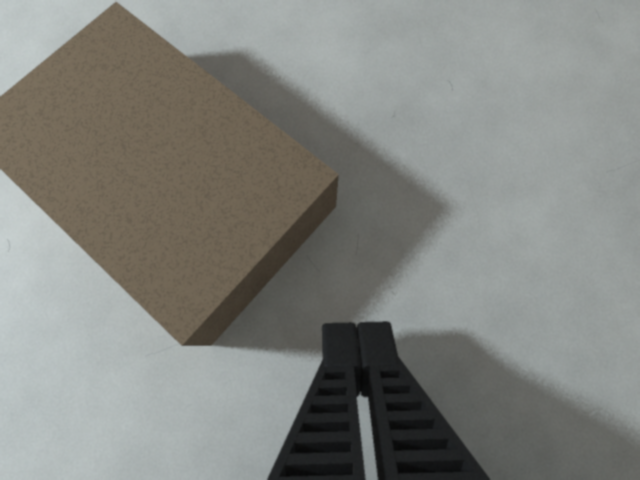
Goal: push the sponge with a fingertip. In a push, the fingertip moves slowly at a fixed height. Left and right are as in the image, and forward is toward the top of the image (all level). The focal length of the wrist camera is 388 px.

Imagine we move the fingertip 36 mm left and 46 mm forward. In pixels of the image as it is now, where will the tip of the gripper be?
[252, 207]

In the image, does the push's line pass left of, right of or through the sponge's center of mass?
Right of it

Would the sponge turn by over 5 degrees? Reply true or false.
true
